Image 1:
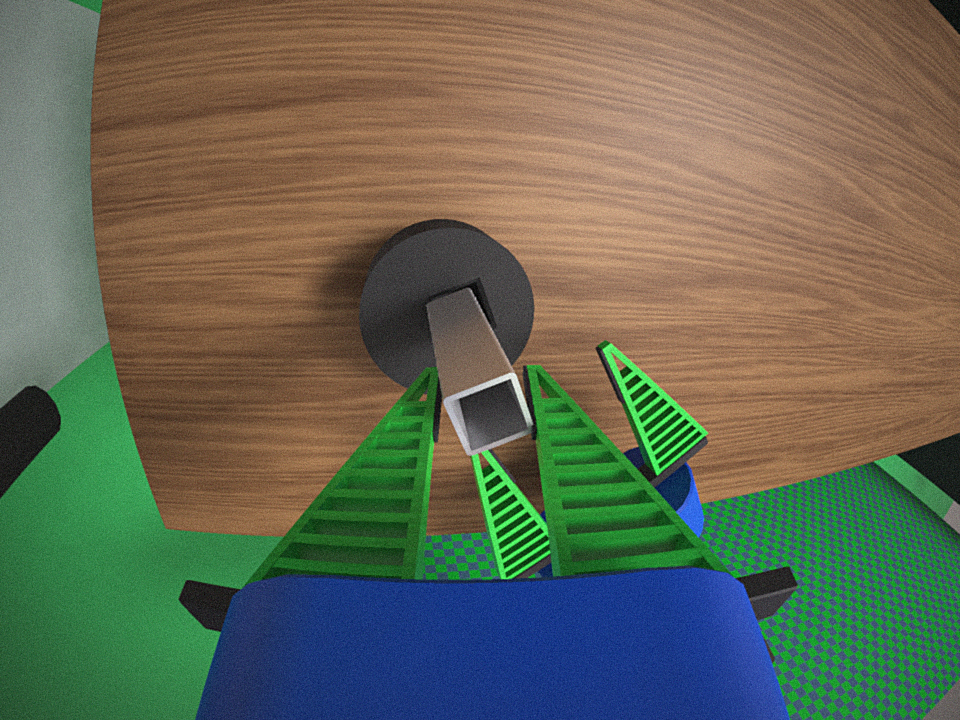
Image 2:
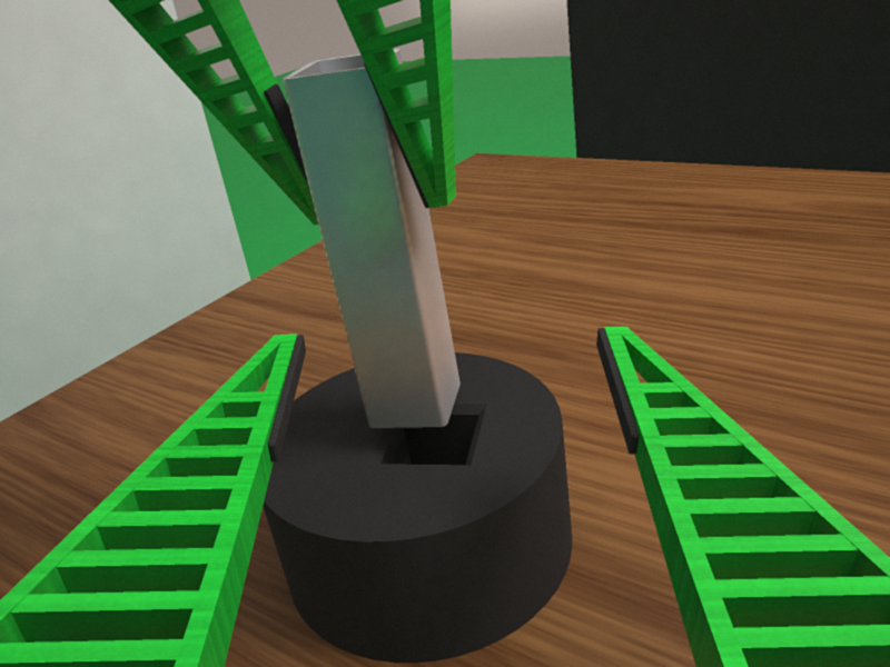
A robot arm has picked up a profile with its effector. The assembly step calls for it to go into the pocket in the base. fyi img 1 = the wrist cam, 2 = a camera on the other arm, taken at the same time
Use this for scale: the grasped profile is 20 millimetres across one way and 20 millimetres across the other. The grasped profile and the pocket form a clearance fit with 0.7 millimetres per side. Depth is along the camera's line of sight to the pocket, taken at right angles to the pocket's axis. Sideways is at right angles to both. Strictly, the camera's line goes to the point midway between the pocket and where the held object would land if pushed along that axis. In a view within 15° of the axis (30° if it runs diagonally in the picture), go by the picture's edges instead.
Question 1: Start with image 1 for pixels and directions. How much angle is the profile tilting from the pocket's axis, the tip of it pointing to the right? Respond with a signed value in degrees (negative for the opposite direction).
1
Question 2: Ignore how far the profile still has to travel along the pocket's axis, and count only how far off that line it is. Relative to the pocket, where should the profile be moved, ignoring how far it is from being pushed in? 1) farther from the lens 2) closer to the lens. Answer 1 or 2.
1
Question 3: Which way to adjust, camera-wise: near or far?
Far.
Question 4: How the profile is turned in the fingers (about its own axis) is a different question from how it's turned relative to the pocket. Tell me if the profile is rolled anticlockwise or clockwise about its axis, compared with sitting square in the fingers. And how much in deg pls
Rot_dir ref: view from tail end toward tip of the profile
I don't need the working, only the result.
Anticlockwise, 18 deg
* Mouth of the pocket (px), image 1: [462, 313]
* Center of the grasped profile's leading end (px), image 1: [455, 316]
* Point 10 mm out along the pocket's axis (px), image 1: [465, 320]
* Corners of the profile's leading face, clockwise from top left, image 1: [425, 303], [469, 286], [485, 328], [442, 344]
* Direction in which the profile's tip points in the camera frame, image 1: [-0.16, -0.40, 0.90]
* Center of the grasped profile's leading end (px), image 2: [415, 403]
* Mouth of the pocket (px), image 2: [430, 432]
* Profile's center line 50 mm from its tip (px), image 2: [376, 218]
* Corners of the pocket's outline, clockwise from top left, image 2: [399, 408], [478, 408], [464, 459], [378, 458]
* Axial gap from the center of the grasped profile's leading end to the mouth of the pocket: 0.0072 m
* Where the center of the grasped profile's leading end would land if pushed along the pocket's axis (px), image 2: [420, 427]
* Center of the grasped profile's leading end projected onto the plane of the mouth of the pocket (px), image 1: [453, 311]
